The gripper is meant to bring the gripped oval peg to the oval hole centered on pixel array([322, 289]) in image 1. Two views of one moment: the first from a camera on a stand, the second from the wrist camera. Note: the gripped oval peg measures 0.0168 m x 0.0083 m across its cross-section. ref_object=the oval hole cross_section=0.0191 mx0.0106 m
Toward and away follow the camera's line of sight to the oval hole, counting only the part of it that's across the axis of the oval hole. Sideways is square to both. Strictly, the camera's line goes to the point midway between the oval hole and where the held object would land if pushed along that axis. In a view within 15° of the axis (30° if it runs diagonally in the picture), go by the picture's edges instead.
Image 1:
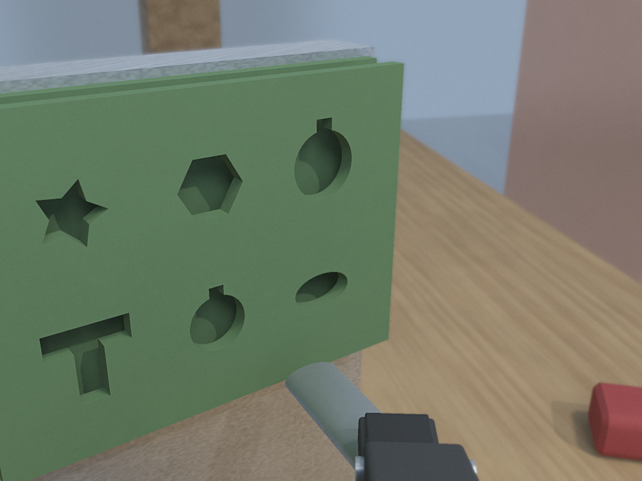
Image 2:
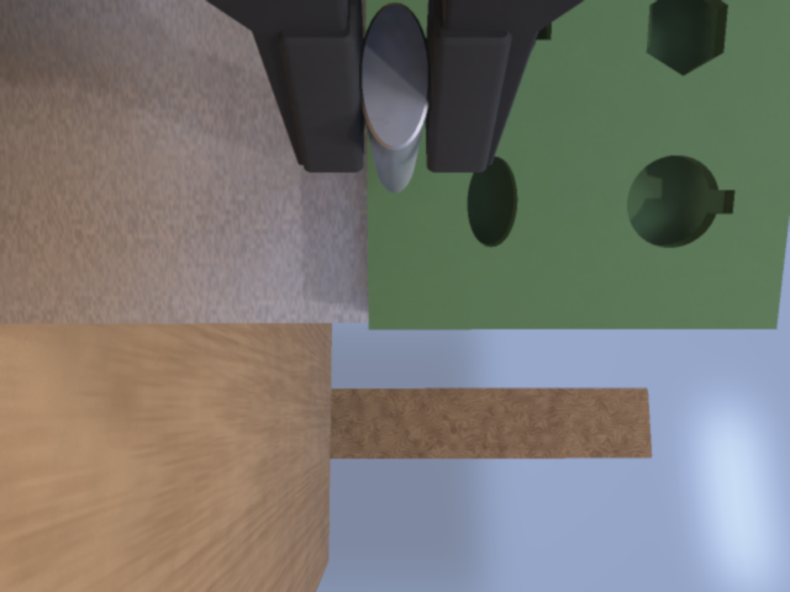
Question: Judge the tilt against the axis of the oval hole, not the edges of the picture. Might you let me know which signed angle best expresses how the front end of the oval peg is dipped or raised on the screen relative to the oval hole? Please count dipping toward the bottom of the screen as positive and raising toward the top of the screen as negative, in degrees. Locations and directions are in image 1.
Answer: -6°
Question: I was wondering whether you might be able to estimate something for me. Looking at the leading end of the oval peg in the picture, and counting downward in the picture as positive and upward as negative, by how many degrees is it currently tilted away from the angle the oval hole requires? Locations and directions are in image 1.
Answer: -6°
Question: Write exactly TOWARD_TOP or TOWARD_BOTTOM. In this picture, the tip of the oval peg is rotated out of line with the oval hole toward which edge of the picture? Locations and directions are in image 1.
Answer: TOWARD_TOP
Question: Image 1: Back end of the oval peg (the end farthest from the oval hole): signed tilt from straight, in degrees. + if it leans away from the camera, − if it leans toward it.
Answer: -6°
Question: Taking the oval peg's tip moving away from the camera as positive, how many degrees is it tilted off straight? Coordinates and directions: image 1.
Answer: 6°
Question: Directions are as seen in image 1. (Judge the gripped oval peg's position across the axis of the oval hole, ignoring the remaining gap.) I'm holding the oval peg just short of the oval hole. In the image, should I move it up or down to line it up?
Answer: up
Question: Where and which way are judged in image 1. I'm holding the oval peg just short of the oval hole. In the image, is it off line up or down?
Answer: down
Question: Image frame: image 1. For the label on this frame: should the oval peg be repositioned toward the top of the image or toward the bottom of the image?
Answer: Top
